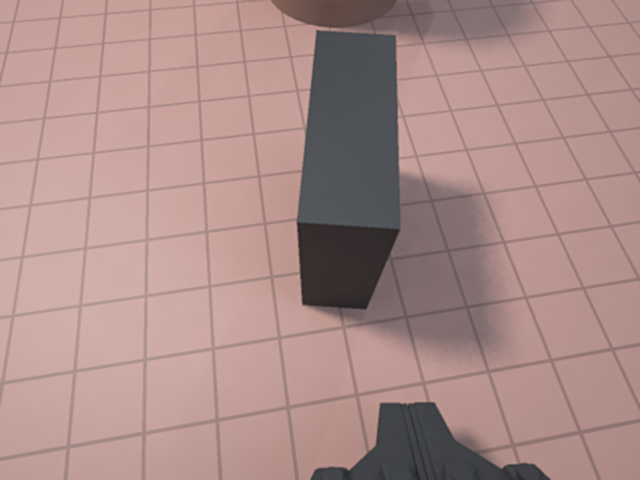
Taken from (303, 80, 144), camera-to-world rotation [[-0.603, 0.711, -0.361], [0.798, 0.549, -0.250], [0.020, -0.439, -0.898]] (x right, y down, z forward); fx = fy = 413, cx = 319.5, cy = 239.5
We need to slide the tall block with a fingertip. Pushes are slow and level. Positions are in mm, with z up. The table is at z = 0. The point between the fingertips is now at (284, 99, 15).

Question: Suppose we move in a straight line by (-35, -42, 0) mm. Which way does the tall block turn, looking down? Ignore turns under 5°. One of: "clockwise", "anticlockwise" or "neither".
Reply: neither

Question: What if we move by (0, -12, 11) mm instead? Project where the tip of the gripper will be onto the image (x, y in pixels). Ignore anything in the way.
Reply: (373, 397)
